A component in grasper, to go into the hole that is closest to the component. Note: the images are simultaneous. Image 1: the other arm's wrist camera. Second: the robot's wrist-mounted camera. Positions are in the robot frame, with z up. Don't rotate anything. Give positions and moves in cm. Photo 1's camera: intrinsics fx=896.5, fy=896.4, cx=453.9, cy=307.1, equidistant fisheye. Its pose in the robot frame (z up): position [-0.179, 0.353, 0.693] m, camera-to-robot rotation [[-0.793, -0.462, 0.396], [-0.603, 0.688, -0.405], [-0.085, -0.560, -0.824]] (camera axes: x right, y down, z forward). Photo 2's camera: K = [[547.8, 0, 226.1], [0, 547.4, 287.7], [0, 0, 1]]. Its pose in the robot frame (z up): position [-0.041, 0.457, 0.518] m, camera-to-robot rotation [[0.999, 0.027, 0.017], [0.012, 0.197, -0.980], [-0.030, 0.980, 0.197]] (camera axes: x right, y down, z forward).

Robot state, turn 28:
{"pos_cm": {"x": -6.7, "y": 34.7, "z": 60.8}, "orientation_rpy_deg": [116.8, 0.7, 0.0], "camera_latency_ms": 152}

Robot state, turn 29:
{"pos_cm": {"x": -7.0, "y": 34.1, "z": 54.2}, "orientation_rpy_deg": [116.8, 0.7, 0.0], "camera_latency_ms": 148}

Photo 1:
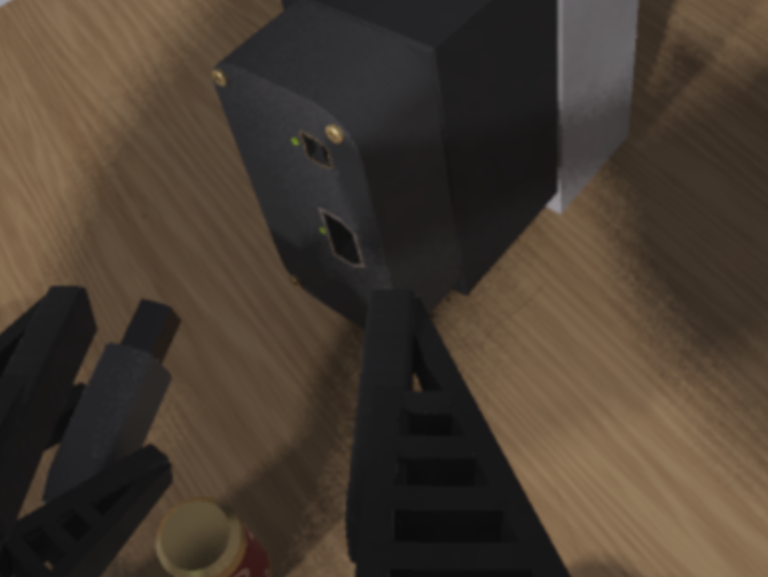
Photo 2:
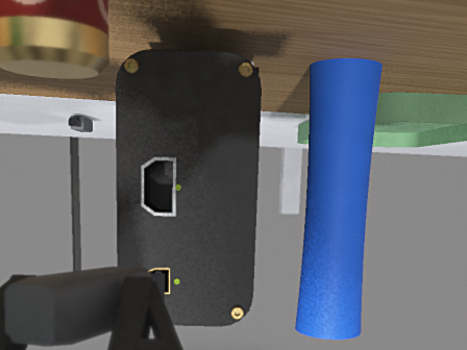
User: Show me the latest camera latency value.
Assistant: 148 ms
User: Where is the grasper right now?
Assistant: {"x": -7.0, "y": 34.1, "z": 54.2}
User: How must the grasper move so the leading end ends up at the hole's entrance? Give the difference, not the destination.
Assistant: {"x": -0.4, "y": -4.8, "z": 0.7}
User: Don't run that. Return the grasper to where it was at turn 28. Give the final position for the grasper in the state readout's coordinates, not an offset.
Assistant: {"x": -6.7, "y": 34.7, "z": 60.8}
